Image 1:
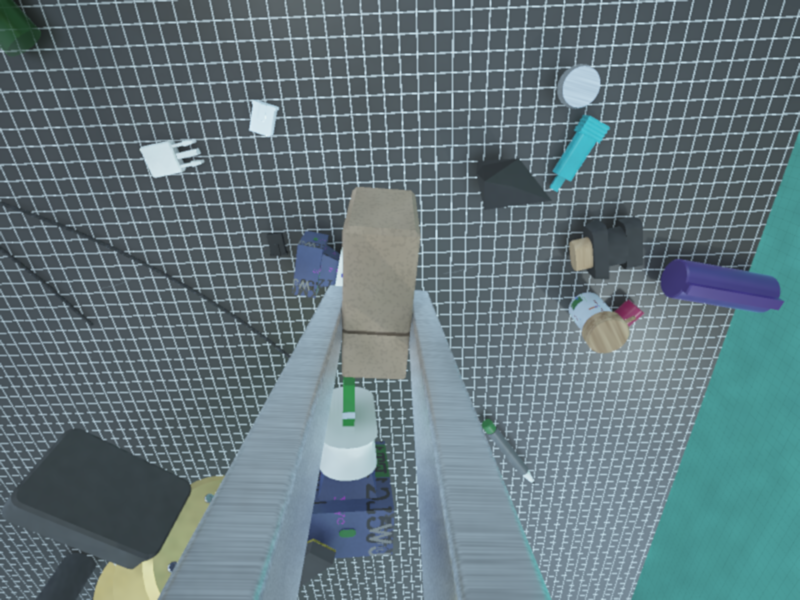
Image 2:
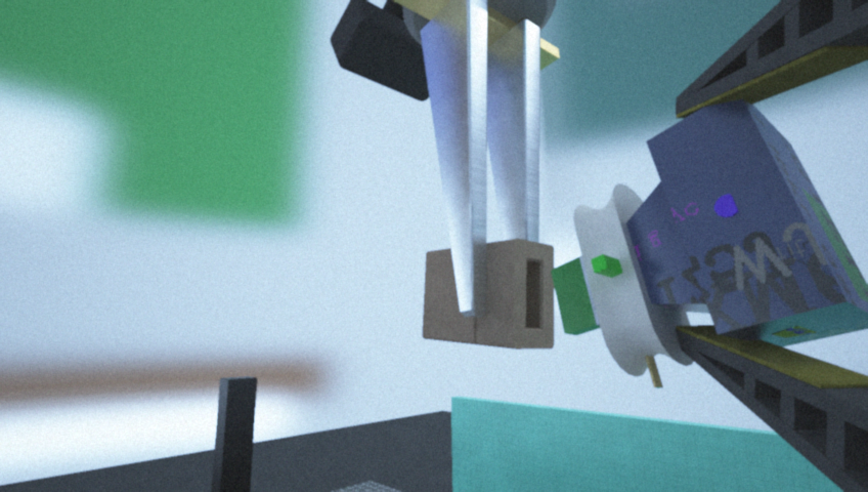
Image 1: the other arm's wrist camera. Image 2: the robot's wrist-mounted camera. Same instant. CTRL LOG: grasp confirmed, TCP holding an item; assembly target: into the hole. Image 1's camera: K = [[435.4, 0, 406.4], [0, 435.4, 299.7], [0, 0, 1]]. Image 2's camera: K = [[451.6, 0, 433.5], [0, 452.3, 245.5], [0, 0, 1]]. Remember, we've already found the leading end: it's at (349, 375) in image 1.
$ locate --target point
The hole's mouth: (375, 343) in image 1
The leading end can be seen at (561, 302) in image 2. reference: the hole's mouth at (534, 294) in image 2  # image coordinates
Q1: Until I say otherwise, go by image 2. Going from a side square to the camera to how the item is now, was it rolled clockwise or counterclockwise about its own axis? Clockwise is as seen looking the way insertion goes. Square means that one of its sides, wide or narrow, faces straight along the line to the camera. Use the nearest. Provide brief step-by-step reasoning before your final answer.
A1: Across its leading end, its midline runs from (555, 272) to (568, 334)
Square to the camera, that would run from (548, 272) to (575, 333)
So it's rolled about 20° clockwise
=> clockwise
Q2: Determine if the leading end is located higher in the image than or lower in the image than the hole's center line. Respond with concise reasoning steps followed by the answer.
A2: Leading end at (561, 302), hole at (534, 294)
Gap along the axis ≈ 17.8 mm
Pushed straight in, it lands at (515, 302)
Its miss has a component of 7.6 px down in the image
Scale that way ≈ 3.09 px/mm
Offset = 7.6 / 3.09 = 2.5 mm
=> lower
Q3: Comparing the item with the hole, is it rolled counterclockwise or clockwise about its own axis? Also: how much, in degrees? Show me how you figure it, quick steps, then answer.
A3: Across its leading end, its midline runs from (555, 272) to (568, 334)
Matched to the hole, that would run from (553, 272) to (570, 334)
So it's rolled about 5° clockwise
=> clockwise, 5 deg
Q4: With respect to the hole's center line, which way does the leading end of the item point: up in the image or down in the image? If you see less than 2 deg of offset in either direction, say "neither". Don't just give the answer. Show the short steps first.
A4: Leading end at (561, 302)
50 mm back along its center line: (751, 229)
If it were straight, that would be at (768, 303)
The difference has a component of 75.1 px up in the image
At about 4.85 px/mm, that's 75.1 / 4.85 = 15.5 mm
Its rear end leans asin(15.5 / 50) = 18° that way, so its leading end points down in the image
=> down
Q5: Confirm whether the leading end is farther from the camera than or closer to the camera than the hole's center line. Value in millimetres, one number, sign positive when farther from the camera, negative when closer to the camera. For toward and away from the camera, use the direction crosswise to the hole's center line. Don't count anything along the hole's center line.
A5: -9.4
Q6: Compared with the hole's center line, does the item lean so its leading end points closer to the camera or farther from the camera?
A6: closer
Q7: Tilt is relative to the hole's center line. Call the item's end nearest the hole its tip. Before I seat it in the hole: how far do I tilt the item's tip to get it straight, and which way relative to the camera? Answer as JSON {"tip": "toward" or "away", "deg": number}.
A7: {"tip": "away", "deg": 3}
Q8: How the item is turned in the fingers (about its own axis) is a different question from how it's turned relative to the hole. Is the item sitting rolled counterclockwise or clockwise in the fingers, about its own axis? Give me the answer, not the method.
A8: clockwise
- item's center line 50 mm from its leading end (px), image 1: (347, 490)
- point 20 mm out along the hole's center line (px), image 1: (373, 386)
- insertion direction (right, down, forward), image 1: [0.08, -0.85, -0.52]
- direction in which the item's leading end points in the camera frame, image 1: [0.04, -0.97, -0.23]
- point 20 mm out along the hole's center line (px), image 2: (587, 293)
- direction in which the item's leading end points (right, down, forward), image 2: [-0.61, 0.40, 0.68]
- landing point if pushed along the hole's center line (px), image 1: (349, 337)
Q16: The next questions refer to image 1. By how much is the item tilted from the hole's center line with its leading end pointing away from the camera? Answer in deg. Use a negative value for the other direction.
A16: 18
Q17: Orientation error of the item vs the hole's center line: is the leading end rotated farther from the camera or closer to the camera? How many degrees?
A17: farther, 18 deg
